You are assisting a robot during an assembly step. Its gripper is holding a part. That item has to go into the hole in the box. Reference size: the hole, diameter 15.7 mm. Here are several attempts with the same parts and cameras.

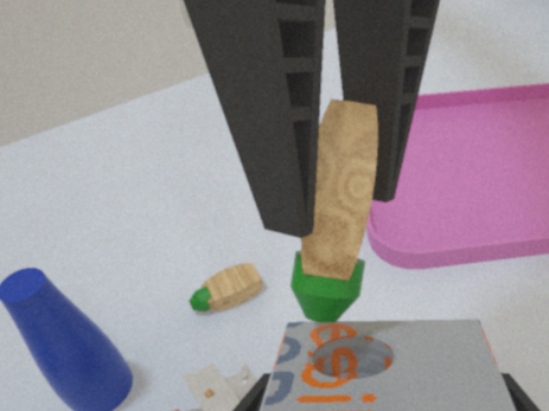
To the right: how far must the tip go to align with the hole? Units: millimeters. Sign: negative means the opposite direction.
6
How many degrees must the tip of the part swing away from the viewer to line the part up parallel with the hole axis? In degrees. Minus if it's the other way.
14.8
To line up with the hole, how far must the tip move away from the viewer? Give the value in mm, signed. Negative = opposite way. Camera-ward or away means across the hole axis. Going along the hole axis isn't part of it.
-5
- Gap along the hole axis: 5 mm

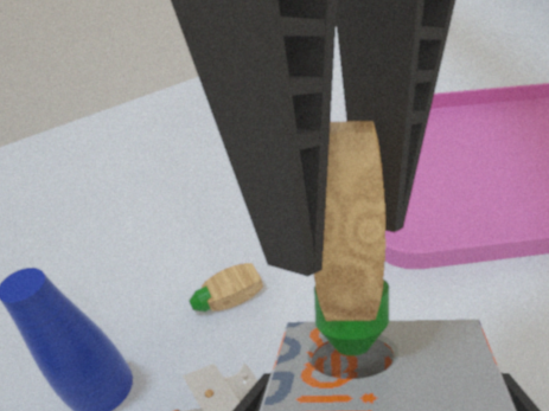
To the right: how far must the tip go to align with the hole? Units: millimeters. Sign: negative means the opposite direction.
0
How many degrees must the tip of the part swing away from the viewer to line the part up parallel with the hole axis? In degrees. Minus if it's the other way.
0.0
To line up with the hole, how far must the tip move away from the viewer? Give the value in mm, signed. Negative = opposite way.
0
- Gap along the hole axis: 1 mm

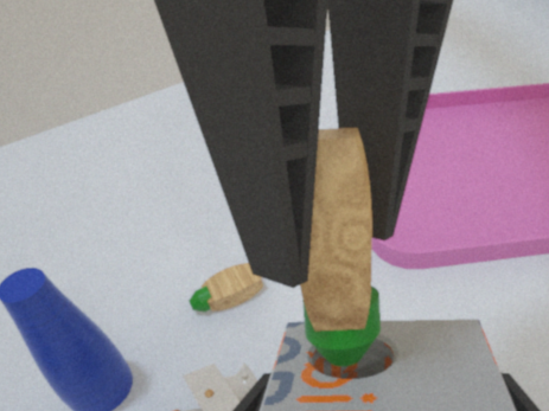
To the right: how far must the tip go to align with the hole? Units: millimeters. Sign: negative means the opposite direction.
2
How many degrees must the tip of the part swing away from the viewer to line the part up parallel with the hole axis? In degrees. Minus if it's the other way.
1.4
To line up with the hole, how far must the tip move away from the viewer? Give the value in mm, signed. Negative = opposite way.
2
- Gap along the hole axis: 0 mm

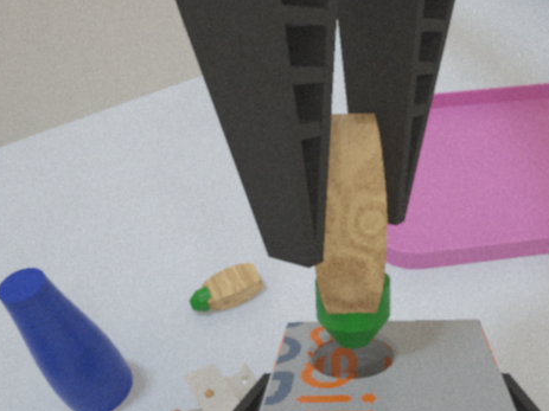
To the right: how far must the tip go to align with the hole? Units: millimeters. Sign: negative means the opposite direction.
0
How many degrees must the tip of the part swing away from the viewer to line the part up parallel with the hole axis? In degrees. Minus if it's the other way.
-0.1
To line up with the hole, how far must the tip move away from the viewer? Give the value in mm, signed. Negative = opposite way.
0
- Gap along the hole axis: 3 mm

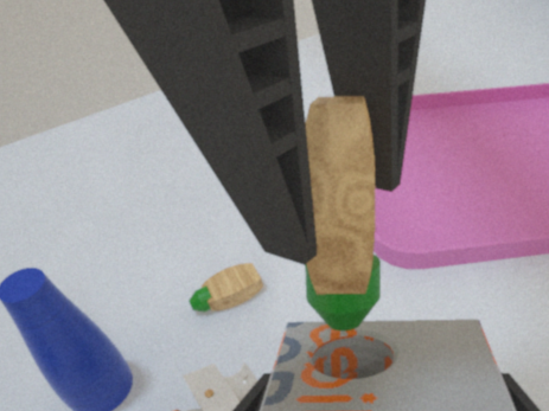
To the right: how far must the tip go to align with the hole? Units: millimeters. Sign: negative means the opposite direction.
2
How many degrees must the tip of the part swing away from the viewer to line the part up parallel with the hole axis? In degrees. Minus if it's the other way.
0.0
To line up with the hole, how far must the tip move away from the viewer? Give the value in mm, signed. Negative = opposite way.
-1
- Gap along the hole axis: 6 mm

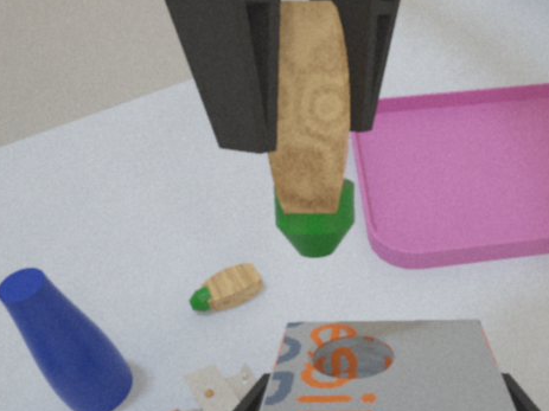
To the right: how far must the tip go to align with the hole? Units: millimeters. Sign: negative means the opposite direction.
6
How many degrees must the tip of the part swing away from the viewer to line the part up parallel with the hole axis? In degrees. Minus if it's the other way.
0.1
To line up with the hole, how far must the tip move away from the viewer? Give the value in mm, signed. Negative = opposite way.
0
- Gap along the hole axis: 21 mm

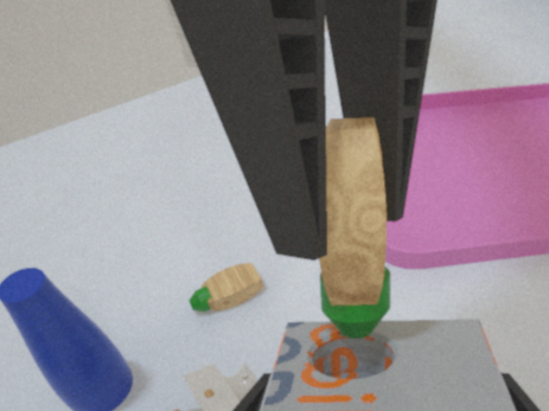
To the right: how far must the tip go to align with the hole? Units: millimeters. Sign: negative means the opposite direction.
-1
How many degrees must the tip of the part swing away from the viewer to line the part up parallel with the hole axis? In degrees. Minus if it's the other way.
-0.8
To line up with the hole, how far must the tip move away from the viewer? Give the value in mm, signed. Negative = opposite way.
-7
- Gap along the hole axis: 1 mm

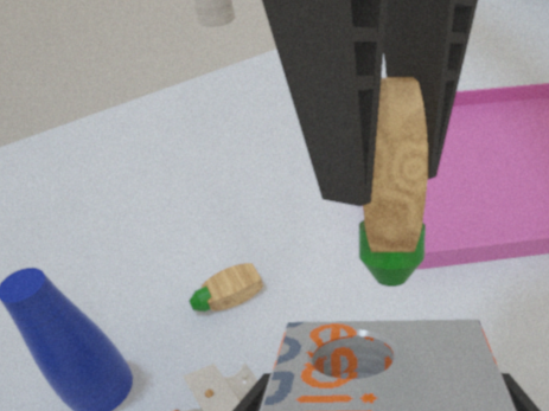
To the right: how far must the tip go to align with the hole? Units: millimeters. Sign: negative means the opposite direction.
-8
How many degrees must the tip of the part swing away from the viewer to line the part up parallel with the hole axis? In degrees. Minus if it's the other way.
-0.5
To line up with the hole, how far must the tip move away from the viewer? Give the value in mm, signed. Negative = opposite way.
-15
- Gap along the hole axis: 8 mm
